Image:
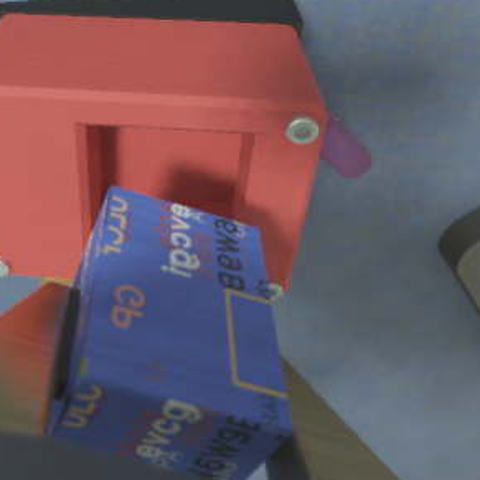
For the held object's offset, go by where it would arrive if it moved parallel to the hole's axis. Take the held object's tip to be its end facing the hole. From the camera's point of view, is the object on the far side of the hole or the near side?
The far side

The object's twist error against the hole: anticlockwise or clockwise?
The twist error is clockwise.

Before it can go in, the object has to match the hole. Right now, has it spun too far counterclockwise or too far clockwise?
clockwise
